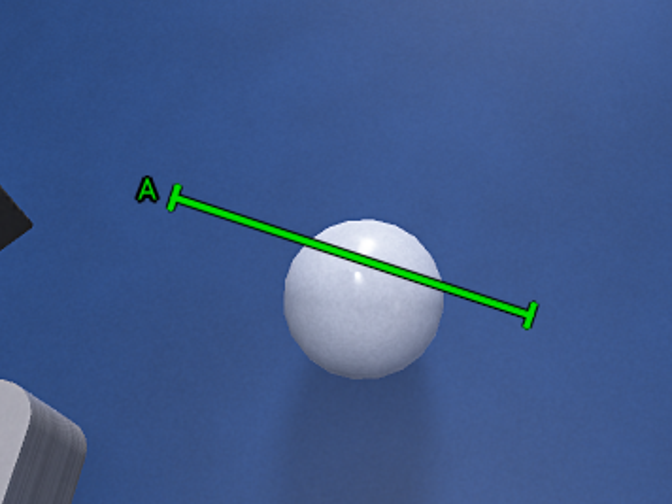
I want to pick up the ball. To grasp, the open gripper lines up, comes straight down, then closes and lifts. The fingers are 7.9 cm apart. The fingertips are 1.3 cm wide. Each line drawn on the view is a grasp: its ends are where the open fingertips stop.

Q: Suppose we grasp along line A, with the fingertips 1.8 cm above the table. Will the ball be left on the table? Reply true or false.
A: false
